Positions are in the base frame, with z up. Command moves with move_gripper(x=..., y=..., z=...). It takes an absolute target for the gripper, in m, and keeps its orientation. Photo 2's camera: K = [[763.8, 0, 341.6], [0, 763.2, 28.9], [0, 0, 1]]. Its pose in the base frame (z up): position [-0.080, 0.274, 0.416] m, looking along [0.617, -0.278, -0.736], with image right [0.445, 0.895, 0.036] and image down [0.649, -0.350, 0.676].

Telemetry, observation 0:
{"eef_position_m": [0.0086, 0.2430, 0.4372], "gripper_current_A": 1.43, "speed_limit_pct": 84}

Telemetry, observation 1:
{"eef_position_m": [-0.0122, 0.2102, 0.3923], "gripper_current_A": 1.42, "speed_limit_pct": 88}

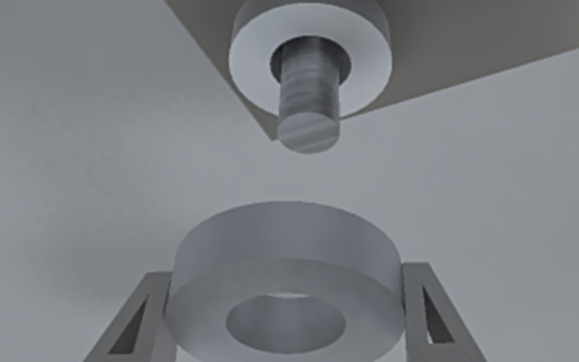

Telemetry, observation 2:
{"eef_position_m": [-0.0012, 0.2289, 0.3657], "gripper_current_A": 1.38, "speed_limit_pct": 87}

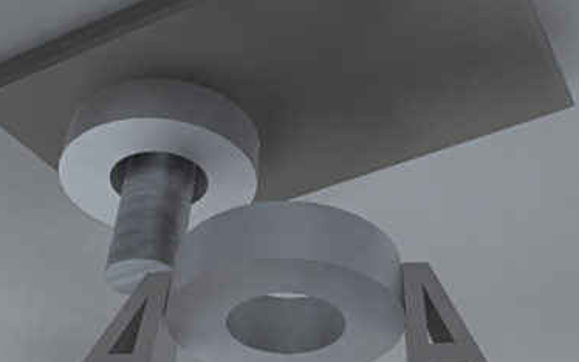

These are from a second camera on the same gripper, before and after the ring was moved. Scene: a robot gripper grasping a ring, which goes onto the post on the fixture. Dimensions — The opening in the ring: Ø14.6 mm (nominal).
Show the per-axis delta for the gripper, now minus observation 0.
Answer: [-0.0098, -0.0141, -0.0715]

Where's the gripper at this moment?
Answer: [-0.0012, 0.2289, 0.3657]
